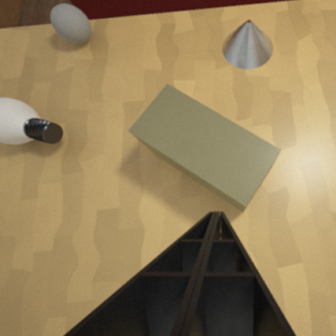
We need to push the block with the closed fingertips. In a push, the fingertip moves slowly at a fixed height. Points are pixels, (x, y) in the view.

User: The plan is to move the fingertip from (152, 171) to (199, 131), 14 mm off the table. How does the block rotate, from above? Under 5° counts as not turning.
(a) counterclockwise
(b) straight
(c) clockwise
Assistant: c
